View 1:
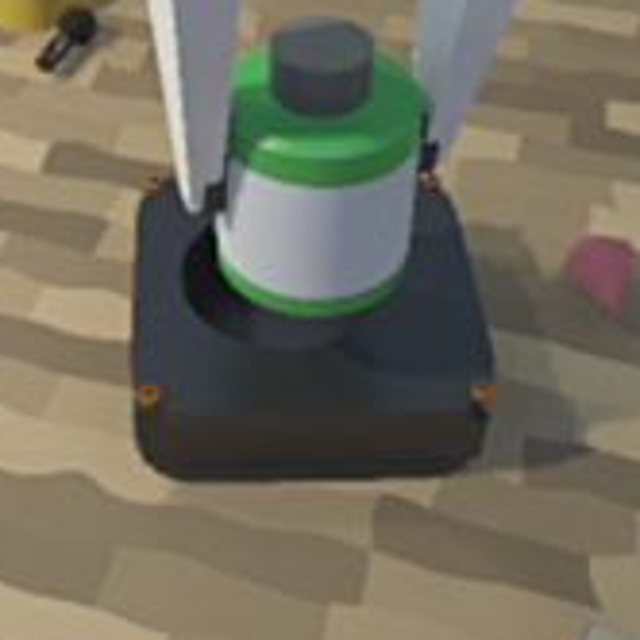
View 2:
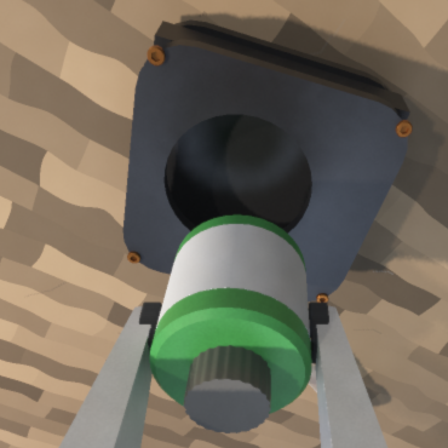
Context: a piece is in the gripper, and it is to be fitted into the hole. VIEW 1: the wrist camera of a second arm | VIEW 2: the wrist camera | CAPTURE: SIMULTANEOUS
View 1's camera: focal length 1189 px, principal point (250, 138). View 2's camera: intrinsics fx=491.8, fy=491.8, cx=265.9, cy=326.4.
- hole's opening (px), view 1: (279, 273)
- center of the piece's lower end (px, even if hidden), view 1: (312, 254)
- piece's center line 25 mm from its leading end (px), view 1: (315, 177)
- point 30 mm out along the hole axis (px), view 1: (284, 191)
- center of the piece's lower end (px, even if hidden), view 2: (240, 269)
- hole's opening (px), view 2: (238, 188)
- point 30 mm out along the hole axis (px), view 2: (234, 235)
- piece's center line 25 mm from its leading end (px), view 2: (236, 315)
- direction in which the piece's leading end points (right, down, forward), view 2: [0.02, -0.68, 0.74]
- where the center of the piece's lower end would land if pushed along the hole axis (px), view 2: (243, 231)
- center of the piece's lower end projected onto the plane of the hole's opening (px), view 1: (306, 321)
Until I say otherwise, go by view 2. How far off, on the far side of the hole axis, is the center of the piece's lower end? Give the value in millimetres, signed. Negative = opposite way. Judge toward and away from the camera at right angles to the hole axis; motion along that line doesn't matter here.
18.4
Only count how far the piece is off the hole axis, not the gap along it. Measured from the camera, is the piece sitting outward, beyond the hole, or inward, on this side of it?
Outward
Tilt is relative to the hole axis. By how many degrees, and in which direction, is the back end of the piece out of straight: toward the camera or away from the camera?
2°, toward the camera
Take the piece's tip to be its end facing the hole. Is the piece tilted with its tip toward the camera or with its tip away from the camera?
It's tilted 2° with its tip away from the camera.
